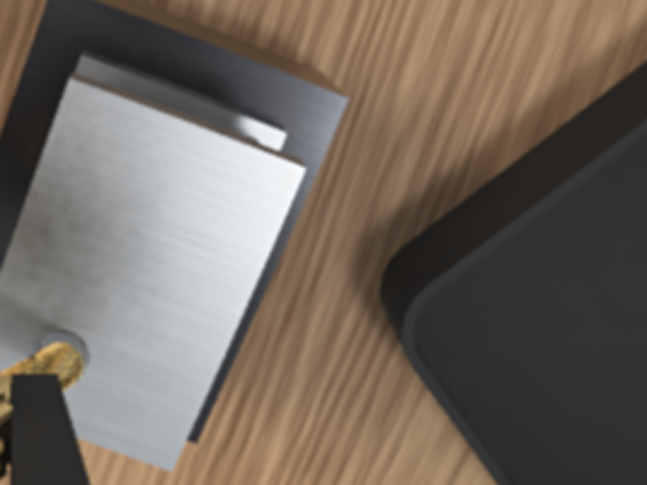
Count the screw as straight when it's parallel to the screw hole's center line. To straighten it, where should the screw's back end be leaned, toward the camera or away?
It should be leaned away from the camera.
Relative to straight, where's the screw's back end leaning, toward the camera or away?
It's leaning toward the camera.
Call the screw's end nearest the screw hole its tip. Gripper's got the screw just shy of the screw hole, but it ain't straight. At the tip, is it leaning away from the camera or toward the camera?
Away
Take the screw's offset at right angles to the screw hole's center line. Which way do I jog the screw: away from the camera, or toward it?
away
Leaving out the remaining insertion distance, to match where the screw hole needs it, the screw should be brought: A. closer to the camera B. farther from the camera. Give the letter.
B
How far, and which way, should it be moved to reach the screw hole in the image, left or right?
0.8 mm left
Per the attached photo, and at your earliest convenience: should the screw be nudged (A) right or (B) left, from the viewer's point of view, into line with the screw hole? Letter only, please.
B
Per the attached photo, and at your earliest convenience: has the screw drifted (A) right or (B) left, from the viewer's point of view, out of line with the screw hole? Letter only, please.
A
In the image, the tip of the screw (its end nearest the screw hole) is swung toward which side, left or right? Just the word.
right
